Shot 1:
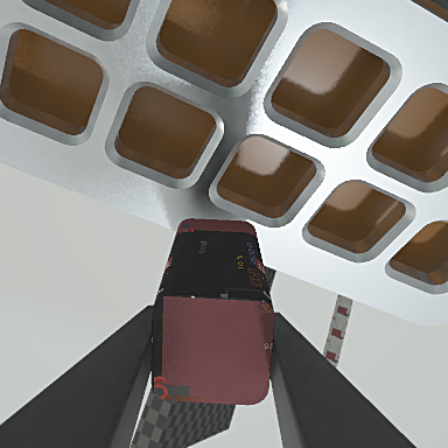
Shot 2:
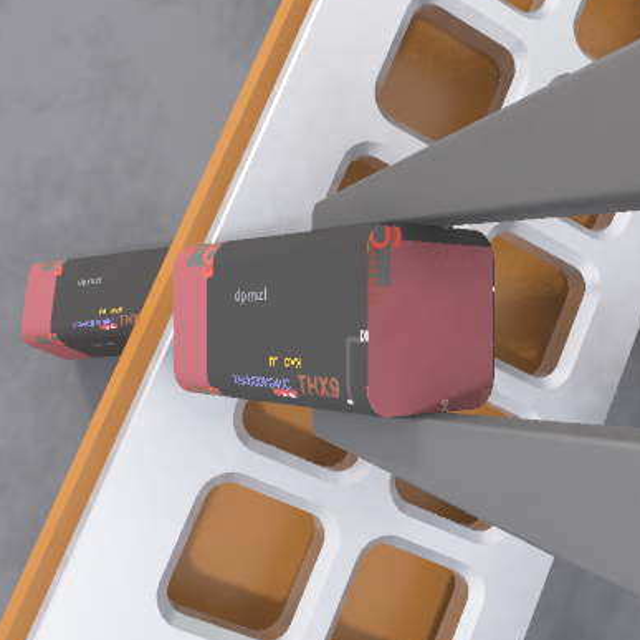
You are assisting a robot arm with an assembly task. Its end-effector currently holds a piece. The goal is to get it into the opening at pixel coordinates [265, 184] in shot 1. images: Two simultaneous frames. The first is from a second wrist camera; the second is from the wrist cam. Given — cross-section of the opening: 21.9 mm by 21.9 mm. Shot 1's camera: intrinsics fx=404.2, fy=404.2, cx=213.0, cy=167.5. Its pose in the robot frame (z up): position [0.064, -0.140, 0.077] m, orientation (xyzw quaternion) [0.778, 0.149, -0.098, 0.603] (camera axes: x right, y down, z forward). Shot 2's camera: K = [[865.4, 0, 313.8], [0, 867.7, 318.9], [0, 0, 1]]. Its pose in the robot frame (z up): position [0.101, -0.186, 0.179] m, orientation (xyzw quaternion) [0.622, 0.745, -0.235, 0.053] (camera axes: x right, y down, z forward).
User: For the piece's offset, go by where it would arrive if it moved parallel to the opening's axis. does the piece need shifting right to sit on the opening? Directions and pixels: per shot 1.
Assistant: yes

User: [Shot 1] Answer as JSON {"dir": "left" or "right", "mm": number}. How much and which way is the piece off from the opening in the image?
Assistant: {"dir": "left", "mm": 13.9}

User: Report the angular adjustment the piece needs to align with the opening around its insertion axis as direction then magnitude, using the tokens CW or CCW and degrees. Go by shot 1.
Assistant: CW 24

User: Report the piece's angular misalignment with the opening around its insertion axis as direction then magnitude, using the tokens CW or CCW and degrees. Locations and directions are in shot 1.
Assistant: CCW 24

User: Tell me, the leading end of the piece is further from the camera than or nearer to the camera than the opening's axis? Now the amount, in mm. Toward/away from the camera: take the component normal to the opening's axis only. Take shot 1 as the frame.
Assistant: 16.0 mm further

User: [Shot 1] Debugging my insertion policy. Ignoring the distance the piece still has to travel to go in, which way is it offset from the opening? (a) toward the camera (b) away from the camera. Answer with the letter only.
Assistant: b

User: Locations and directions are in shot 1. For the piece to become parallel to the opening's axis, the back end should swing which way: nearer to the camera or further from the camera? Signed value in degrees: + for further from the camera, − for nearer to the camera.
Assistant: 21

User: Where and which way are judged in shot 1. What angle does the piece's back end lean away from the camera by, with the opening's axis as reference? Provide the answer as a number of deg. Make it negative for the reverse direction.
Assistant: -21

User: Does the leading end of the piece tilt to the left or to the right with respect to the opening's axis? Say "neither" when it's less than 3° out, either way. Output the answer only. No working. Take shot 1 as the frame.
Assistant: neither
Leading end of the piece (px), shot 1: x=215, y=256
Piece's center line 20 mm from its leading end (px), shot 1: x=214, y=294
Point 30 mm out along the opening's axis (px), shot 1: x=276, y=269
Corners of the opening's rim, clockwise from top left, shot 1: x=249, y=135, x=324, y=169, x=280, y=226, x=210, y=198
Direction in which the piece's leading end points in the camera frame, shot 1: [0.02, -0.20, 0.98]
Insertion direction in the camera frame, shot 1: [0.04, -0.54, 0.84]
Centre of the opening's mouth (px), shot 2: x=323, y=394
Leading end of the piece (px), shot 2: x=235, y=318
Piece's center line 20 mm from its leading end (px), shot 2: x=323, y=319
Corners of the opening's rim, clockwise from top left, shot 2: x=291, y=306, x=403, y=359, x=354, y=481, x=236, y=431
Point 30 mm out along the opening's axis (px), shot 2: x=397, y=413
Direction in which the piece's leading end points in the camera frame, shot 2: [-0.64, 0.00, 0.77]
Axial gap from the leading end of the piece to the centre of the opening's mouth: 10.3 mm
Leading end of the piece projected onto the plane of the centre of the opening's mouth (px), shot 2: x=220, y=318
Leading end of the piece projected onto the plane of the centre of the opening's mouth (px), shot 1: x=216, y=230
